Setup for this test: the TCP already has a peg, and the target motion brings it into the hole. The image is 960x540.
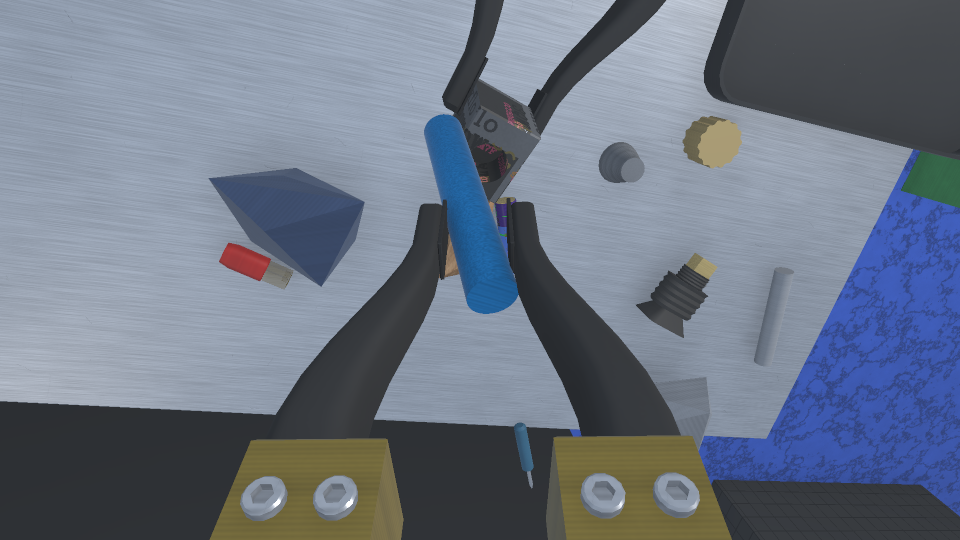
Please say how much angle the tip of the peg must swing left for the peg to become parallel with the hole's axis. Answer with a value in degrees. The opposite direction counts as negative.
-7
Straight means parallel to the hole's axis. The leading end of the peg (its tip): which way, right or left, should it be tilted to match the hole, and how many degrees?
Right, 7°
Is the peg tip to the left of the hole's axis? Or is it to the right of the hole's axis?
left
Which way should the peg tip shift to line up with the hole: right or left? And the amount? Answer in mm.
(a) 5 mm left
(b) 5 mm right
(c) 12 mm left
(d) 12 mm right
d
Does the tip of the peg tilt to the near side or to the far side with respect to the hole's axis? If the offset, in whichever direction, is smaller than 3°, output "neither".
near side
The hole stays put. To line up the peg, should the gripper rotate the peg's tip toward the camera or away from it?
Rotate the tip 7° away from the camera.
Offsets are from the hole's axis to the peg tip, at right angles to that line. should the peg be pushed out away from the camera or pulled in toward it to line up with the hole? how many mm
pushed out away from the camera, 13 mm
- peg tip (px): (443, 131)
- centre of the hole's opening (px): (486, 163)
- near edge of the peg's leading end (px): (441, 114)
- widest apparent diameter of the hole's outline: 43 px
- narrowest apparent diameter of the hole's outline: 38 px
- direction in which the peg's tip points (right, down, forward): [-0.21, -0.71, 0.68]
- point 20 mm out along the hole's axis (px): (492, 198)
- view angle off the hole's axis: 29°
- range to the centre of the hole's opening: 16.8 cm
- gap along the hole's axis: 3 mm
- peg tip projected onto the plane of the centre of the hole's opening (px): (443, 127)
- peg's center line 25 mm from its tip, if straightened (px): (444, 174)
